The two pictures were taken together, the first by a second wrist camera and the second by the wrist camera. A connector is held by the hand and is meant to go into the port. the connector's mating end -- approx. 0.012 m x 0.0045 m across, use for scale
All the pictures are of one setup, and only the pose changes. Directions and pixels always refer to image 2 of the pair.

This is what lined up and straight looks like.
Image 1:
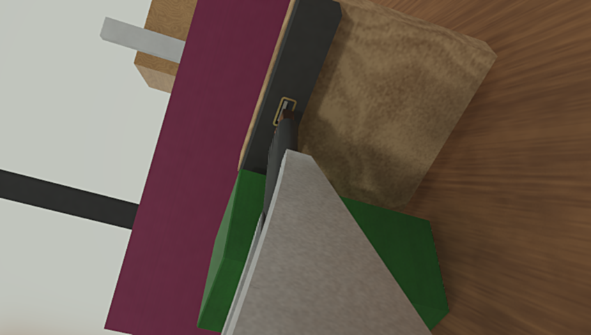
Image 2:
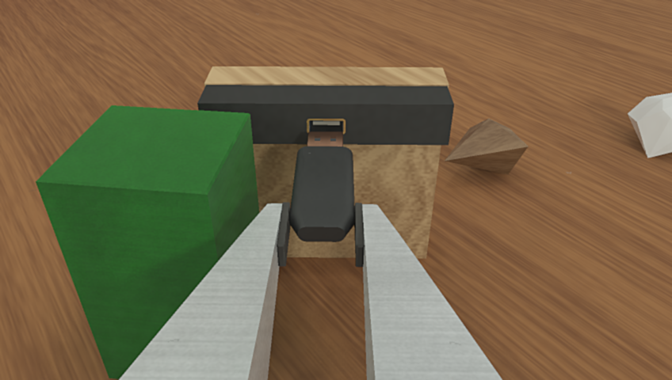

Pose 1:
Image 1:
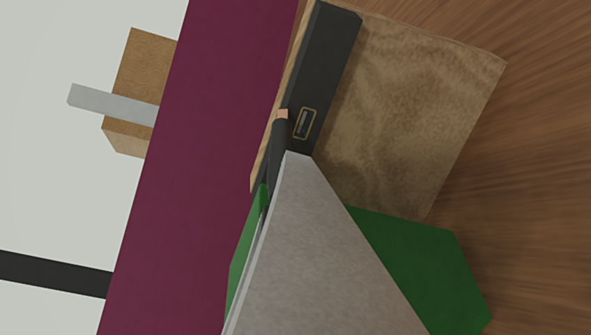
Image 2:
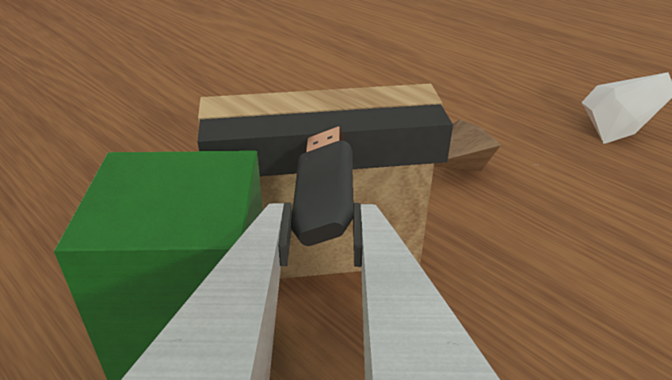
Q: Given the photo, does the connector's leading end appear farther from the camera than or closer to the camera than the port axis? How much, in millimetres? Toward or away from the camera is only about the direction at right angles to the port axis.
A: Closer, 8.1 mm
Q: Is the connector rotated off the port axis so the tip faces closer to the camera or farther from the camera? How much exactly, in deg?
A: Farther, 4°
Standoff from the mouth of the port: 1.2 mm

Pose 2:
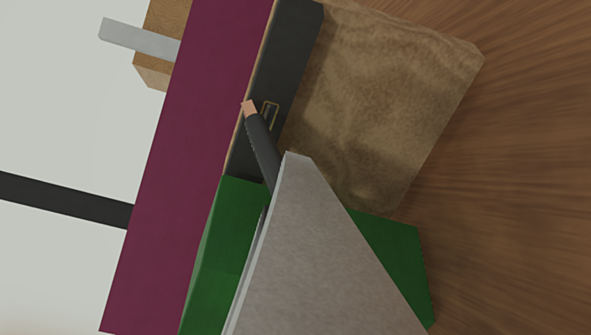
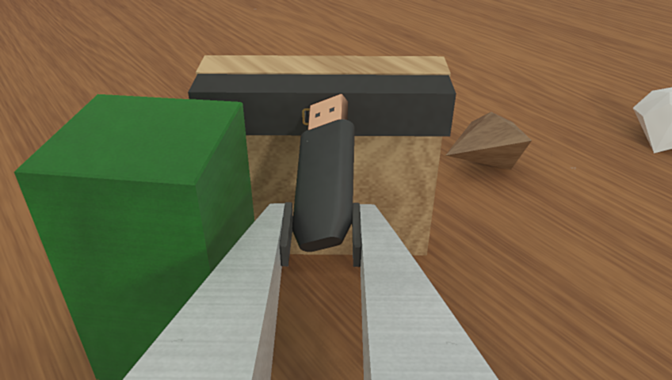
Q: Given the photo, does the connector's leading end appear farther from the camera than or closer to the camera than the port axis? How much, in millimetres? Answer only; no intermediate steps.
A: Closer, 7.6 mm
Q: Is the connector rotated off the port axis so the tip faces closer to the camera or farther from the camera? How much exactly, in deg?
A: Closer, 20°
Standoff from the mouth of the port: 5.1 mm

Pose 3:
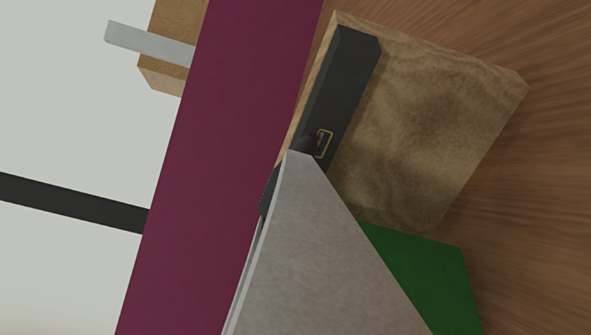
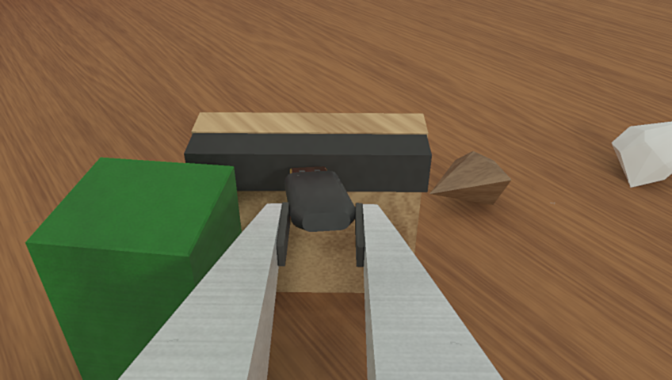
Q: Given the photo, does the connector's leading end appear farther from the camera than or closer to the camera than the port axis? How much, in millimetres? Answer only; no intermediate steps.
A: Closer, 4.4 mm
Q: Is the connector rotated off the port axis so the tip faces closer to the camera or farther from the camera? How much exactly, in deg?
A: Farther, 20°
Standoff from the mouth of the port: 5.3 mm

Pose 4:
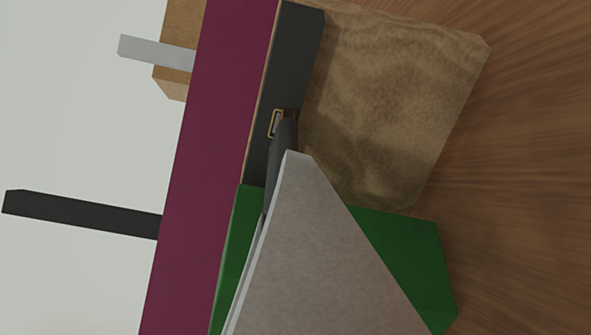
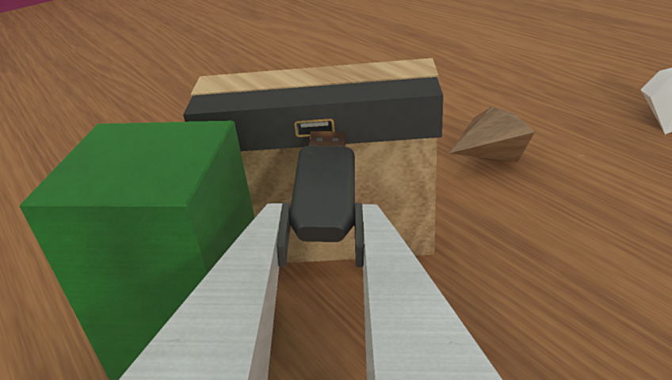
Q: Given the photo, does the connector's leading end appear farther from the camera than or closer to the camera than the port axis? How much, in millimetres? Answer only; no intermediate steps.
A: Farther, 1.0 mm
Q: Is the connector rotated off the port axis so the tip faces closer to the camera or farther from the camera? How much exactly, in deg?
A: 0°
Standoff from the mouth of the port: 4.0 mm
